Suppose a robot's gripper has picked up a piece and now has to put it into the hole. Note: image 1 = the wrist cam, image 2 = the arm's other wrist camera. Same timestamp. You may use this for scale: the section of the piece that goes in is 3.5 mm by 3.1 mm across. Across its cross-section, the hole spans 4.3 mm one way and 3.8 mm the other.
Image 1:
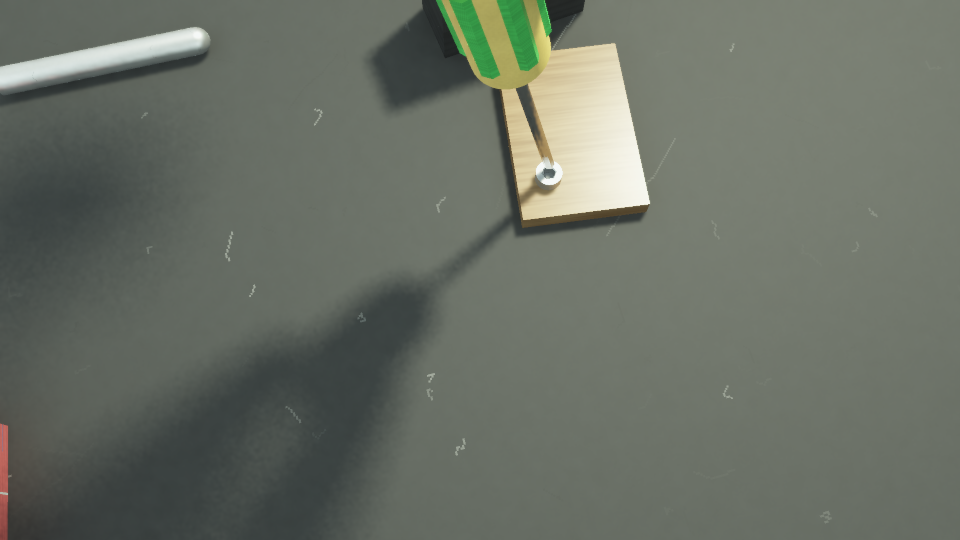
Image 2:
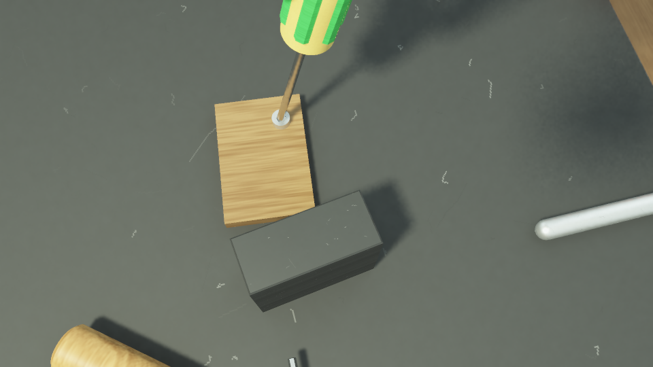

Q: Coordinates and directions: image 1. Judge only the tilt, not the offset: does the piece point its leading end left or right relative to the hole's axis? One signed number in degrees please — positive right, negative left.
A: 11.9
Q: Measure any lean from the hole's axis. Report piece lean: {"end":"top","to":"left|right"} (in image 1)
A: {"end":"top","to":"left"}
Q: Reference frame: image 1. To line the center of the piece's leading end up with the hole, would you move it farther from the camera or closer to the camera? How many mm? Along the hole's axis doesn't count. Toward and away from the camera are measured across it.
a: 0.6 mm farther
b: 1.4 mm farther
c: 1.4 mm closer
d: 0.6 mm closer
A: c
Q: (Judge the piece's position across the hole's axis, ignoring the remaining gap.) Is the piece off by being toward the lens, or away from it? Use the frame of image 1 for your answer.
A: Away from the lens, 1.4 mm.
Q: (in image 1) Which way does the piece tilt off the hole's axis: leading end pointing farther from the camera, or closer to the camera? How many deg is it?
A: 4.0 deg farther
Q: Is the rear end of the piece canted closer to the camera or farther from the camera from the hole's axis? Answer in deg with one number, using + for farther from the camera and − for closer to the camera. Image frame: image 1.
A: -4.0
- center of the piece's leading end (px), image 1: (549, 164)
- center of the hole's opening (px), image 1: (549, 172)
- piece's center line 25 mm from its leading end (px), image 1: (537, 131)
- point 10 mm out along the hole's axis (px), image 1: (551, 158)
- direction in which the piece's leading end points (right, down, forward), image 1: [0.21, 0.29, 0.93]
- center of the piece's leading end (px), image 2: (280, 117)
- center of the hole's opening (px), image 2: (280, 117)
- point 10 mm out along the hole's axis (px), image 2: (279, 108)
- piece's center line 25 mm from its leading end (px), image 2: (288, 91)
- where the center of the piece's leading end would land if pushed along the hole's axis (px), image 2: (281, 120)
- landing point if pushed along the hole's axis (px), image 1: (548, 168)
